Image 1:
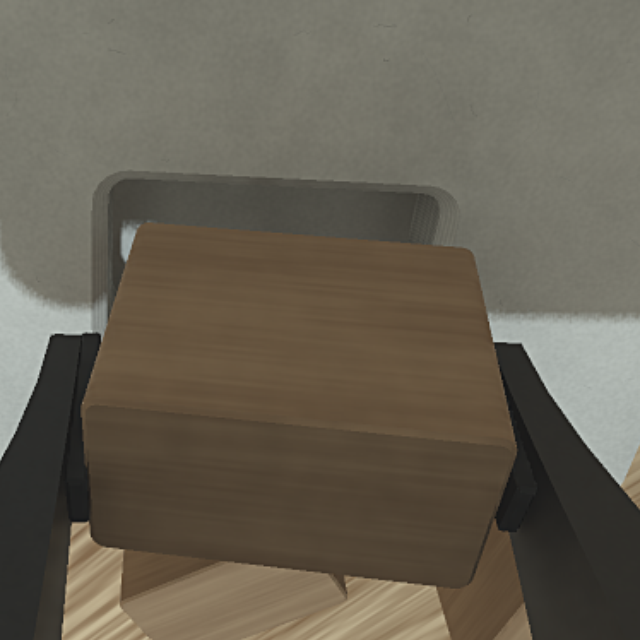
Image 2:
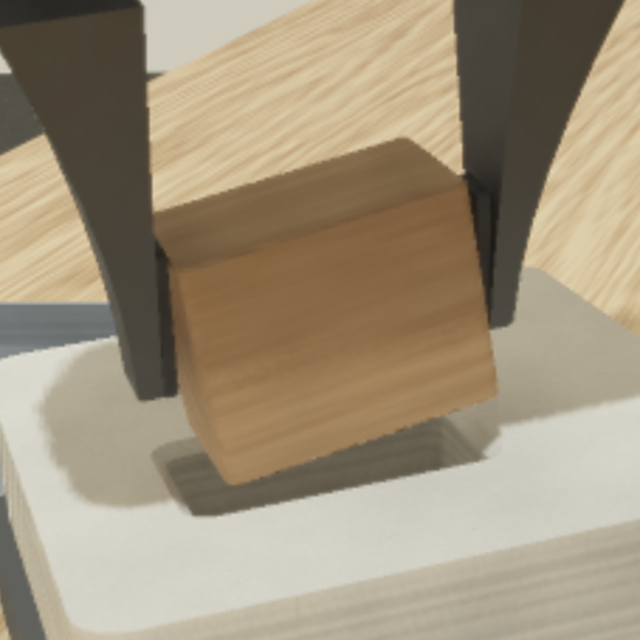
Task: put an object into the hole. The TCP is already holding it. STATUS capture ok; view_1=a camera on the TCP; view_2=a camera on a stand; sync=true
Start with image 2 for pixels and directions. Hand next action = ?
Tilt the object's back end 5.4° right and 6.6° away from the camera, pivoting on its leading end. Twist it 2.0° clockwise, as seen from its back end. Move the object 3.2 mm left. Then push it straight in.
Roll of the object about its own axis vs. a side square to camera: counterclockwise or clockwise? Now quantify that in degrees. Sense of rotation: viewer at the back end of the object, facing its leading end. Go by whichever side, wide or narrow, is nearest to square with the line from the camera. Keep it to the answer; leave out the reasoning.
14.3° counterclockwise
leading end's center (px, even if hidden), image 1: [294, 306]
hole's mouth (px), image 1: [267, 276]
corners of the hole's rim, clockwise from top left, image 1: [107, 183], [448, 201], [410, 359], [105, 344]
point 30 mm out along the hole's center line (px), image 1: [288, 414]
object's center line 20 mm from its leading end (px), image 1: [289, 409]
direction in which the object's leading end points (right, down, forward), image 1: [0.14, -0.61, 0.78]
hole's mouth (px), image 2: [323, 450]
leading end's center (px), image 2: [341, 409]
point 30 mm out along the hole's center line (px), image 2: [304, 257]
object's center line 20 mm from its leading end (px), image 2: [316, 288]
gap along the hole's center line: 6.2 mm
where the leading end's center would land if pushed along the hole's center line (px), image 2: [345, 448]
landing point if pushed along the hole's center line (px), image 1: [290, 282]
